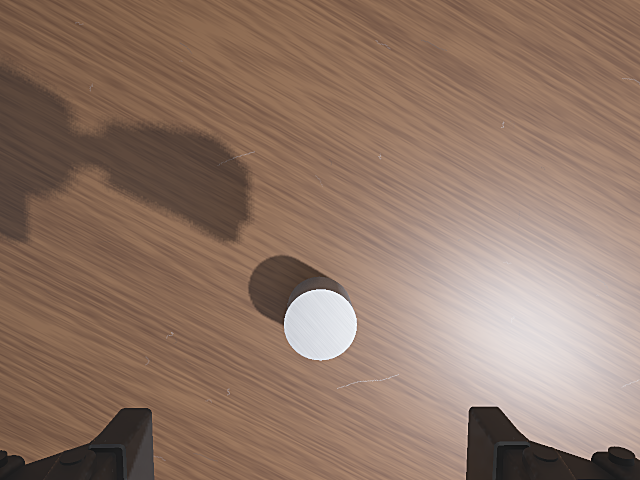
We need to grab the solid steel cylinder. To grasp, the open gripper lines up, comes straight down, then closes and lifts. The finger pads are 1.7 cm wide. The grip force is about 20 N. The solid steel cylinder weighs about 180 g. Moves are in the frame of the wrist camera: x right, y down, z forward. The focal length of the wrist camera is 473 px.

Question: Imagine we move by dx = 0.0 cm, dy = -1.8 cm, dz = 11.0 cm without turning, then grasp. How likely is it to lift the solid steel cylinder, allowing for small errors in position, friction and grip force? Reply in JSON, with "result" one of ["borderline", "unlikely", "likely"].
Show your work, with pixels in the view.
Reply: Open fingertips: [235, 309] and [396, 308]
Their height above the table: 1.1 cm
Way in: clear.
The fingers overlap it by 1.9 cm from their tips.
Width at the pads: 3.1 cm
Once gripped, the pads press on it head-on.
Weight: about 180 g
Center of mass: [319, 316], 0.2 cm horizontally from the middle of where it's gripped
The pads can hold that.
Answer: {"result": "likely"}

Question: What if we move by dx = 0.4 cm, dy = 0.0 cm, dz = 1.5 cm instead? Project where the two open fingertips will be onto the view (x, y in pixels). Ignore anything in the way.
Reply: [186, 422] and [463, 421]
